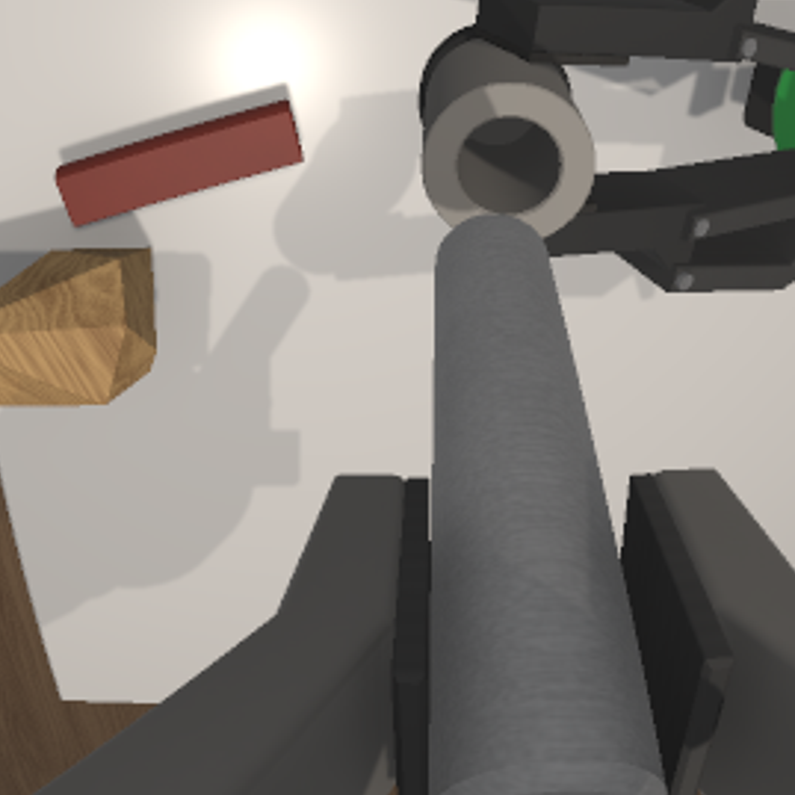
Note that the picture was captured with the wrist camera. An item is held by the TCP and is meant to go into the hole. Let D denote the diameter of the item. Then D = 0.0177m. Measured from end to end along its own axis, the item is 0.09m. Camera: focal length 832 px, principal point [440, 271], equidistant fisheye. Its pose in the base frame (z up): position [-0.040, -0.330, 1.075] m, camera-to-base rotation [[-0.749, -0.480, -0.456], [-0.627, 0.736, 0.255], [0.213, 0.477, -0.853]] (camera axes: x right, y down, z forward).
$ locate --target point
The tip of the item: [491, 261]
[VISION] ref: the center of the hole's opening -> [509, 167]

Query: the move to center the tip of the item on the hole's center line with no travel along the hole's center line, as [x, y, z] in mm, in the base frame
[1.7, -8.3, 0.7]
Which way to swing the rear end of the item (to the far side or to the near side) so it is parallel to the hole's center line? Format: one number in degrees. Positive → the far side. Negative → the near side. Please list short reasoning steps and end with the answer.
Tip at [491, 261]
50 mm back along its center line: [515, 478]
If it were straight, that would be at [515, 478]
The difference has a component of 0.0 px to the far side
At about 6.92 px/mm, that's 0.0 / 6.92 = 0.0 mm
Its rear end leans asin(0.0 / 50) = 0° that way
=> 0
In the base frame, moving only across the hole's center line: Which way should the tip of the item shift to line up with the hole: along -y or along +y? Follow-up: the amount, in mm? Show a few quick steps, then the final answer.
Move right ≈ 5.3 mm, along [-0.63, -0.75, 0.21]
Move to the far side ≈ -6.7 mm, along [-0.76, 0.65, 0.06]
y: 5.3 × -0.75 + -6.7 × 0.65 = -8.3 mm
=> -y, 8.3 mm
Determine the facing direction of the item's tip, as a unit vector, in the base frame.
[-0.18, -0.12, -0.98]
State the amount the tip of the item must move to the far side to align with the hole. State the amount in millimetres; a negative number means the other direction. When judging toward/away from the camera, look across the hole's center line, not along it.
-6.7
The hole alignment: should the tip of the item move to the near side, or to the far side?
Near side
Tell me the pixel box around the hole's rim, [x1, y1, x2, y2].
[456, 117, 561, 215]
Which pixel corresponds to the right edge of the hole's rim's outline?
[560, 159]
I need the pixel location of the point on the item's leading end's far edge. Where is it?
[498, 300]
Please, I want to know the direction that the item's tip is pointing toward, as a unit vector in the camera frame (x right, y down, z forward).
[0.00, -0.47, 0.88]
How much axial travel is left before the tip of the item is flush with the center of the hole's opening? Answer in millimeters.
21.2 mm
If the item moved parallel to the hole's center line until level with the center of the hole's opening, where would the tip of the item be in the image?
[485, 206]
